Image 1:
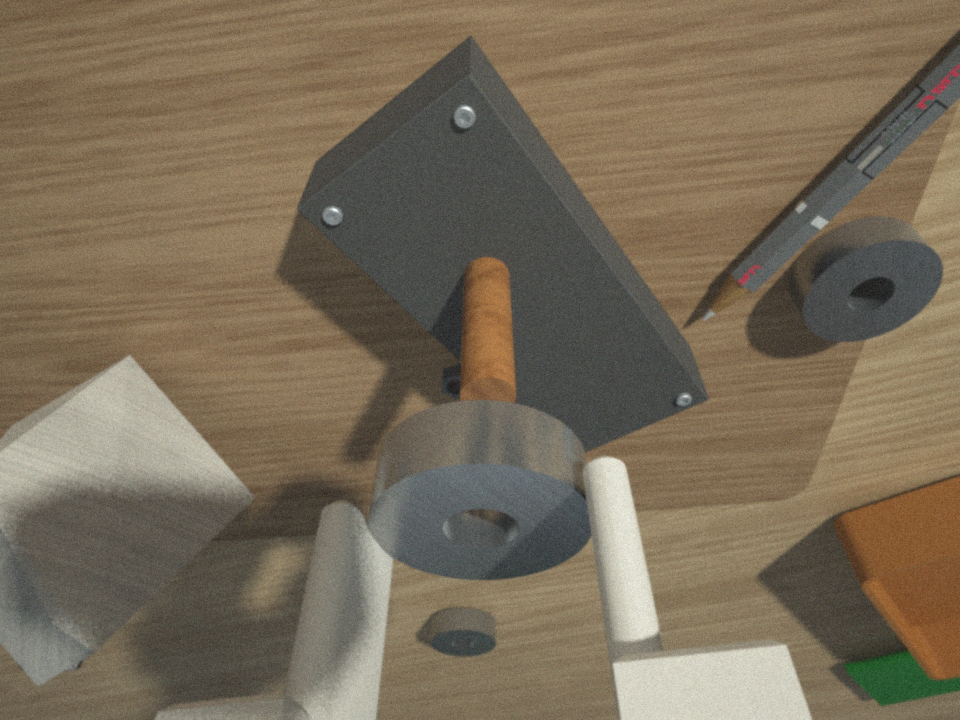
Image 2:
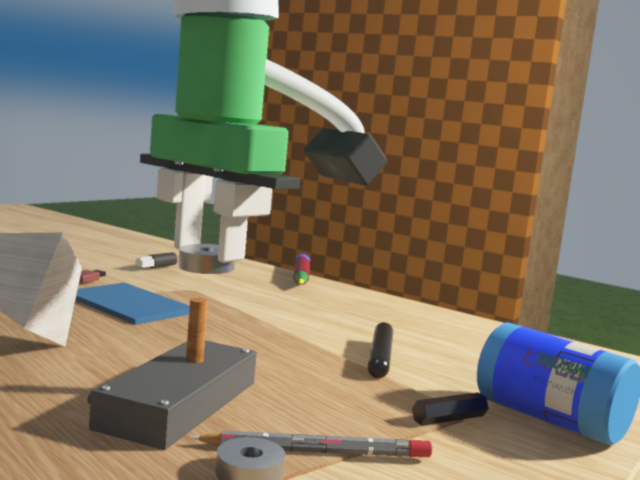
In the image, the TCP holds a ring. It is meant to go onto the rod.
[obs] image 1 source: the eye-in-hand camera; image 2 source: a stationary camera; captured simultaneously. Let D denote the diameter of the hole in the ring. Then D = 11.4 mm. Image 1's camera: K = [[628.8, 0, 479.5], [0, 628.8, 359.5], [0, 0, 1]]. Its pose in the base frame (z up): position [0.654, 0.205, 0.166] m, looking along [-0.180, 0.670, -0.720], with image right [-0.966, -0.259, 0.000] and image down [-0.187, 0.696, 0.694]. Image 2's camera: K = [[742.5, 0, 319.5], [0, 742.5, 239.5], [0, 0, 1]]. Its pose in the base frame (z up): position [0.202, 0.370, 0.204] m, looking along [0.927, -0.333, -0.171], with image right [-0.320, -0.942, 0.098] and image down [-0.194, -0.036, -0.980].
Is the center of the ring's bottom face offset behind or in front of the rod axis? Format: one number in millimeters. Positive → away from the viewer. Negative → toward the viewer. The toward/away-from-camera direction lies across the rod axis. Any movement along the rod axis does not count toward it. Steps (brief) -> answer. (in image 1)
Image 1: leading end at (481, 466), rod at (488, 396)
Image 2: leading end at (206, 267), rod at (198, 299)
Let g be the gap along the axis, d the offset away from image 1's camera, and s the offset to the right in image 1
s ≈ -1.2 mm
In image 1 it looks 11.2 mm out along the axis: 0.73 g + 0.68 d = 11.2
In image 2 it looks 19.3 mm out along the axis: 0.97 g - 0.12 d - 0.23 s = 19.3
Solving: g = 19.1 mm, d = -4.0 mm
Answer: -4.0

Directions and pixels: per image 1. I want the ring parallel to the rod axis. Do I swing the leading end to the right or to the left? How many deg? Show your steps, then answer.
Leading end at (481, 466)
10 mm back along its center line: (481, 521)
If it were straight, that would be at (481, 521)
The difference has a component of 0.6 px to the left
At about 6.66 px/mm, that's 0.6 / 6.66 = 0.1 mm
Its back end leans asin(0.1 / 10) = 1° that way, so its leading end points to the right
Answer: 1° left

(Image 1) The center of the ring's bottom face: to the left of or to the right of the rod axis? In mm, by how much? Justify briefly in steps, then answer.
Leading end at (481, 466), rod at (488, 396)
Gap along the axis ≈ 19.2 mm
Pushed straight on, it lands at (481, 381)
Its miss has a component of 6.4 px to the left
Scale that way ≈ 5.38 px/mm
Offset = 6.4 / 5.38 = 1.2 mm
Answer: 1.2 mm left
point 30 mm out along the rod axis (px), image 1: (489, 540)
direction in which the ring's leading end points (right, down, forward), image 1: [0.01, -0.71, 0.70]
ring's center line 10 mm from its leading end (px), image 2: (207, 251)
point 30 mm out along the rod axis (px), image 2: (202, 250)
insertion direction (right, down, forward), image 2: [-0.10, 0.98, 0.17]
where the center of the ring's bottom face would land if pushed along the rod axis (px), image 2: (204, 298)

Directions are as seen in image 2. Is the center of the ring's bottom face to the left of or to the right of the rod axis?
right

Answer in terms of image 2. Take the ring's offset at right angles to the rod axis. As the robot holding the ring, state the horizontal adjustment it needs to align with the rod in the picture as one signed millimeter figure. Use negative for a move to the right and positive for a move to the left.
+3.3 mm

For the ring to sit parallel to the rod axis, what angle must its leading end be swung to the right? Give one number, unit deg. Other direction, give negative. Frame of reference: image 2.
-1

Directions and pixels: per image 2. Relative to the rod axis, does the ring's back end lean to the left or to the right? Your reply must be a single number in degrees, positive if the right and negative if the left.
-1

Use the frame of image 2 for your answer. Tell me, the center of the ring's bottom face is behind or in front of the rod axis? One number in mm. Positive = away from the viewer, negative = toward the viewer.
3.0

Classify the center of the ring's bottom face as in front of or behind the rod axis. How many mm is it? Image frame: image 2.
3.0 mm behind
